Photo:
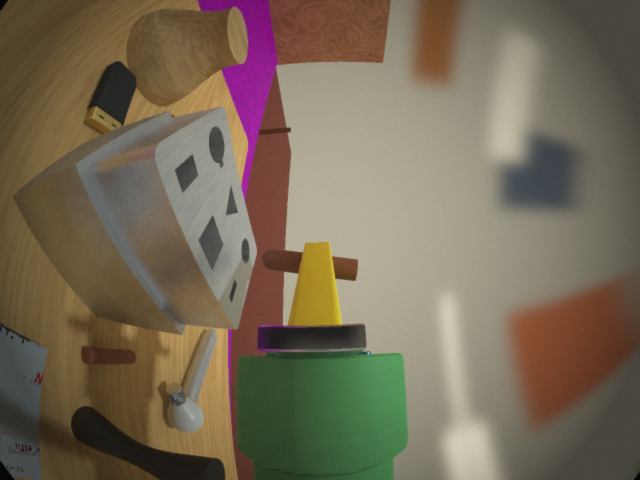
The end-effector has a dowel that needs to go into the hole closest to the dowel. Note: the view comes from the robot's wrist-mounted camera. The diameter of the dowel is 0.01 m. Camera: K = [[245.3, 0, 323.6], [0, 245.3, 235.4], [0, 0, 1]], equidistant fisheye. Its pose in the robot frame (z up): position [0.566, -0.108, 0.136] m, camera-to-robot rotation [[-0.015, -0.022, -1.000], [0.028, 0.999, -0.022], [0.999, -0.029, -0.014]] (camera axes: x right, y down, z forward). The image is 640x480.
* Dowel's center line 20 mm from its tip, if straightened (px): (305, 256)

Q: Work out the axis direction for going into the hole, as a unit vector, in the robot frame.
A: [0.00, 0.00, -1.00]
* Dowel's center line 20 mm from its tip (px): (304, 263)

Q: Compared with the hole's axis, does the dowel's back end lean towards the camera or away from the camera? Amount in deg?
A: 1° towards
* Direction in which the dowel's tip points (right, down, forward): [-0.99, -0.13, 0.03]
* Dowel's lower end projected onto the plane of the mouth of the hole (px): (245, 257)

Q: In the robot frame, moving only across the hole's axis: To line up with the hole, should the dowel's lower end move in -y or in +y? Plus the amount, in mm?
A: 3 mm -y
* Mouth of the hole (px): (245, 250)

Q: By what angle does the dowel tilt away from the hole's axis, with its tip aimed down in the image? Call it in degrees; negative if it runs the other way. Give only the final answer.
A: -9

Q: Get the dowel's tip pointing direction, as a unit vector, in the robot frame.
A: [-0.02, -0.15, -0.99]

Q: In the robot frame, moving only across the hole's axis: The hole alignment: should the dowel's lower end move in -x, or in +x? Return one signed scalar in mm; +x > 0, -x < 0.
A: -1
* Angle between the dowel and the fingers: 81°
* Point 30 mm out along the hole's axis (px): (308, 249)

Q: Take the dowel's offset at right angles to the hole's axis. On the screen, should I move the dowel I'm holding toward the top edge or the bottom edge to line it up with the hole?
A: top
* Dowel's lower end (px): (262, 257)
